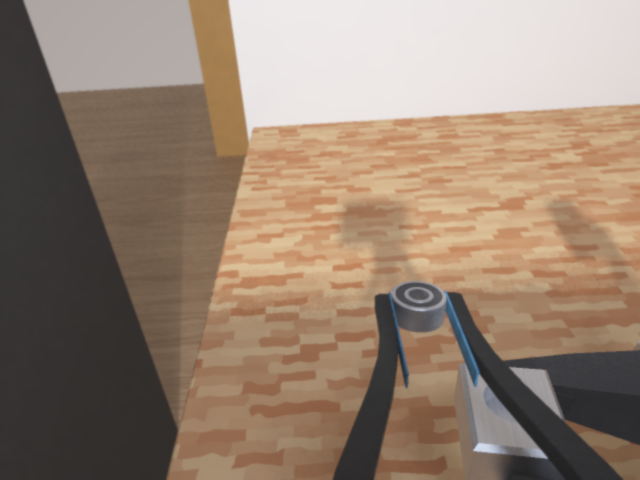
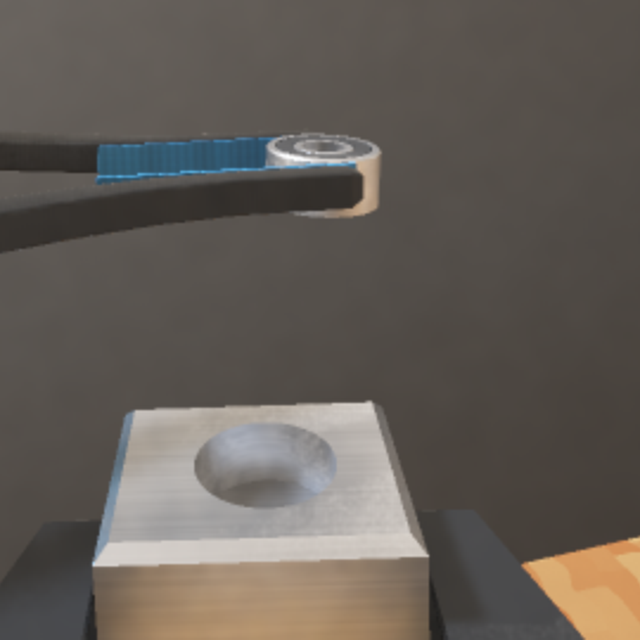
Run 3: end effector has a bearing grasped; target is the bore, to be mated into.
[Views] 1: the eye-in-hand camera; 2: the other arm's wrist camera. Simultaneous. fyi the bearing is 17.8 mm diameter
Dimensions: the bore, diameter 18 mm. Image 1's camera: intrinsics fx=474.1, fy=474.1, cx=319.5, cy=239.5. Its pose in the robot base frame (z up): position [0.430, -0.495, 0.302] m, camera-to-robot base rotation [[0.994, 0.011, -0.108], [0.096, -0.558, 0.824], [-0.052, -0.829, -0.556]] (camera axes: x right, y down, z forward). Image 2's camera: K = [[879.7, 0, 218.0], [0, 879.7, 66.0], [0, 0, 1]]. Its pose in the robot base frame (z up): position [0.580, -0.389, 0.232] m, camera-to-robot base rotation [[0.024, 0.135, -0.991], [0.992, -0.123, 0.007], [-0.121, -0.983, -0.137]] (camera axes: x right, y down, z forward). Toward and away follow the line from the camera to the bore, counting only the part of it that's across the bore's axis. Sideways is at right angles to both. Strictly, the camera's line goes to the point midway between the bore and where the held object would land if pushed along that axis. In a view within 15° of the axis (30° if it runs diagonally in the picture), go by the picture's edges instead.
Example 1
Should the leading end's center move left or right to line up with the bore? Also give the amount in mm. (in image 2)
9 mm left

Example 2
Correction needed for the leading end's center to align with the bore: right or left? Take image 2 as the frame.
Left

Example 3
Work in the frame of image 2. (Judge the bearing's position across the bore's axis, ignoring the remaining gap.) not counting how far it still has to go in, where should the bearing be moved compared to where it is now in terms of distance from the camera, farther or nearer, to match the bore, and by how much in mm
nearer, 33 mm

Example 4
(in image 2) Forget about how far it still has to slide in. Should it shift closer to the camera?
Yes

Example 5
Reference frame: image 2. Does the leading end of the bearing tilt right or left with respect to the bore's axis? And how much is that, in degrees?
4° left

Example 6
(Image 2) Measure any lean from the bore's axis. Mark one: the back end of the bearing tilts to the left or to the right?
right
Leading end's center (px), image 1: [417, 316]
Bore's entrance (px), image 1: [511, 400]
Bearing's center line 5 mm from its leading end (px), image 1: [418, 303]
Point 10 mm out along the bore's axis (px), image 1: [517, 378]
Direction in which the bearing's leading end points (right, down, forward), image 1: [0.02, 0.90, 0.44]
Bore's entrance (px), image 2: [265, 462]
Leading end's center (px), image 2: [321, 199]
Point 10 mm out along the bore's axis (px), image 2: [262, 388]
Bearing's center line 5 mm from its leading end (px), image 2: [322, 169]
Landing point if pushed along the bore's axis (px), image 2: [325, 340]
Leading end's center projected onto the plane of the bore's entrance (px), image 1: [412, 368]

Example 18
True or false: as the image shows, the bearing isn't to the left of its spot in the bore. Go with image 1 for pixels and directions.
False

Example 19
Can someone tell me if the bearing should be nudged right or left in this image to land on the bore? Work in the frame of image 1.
It should be nudged right.
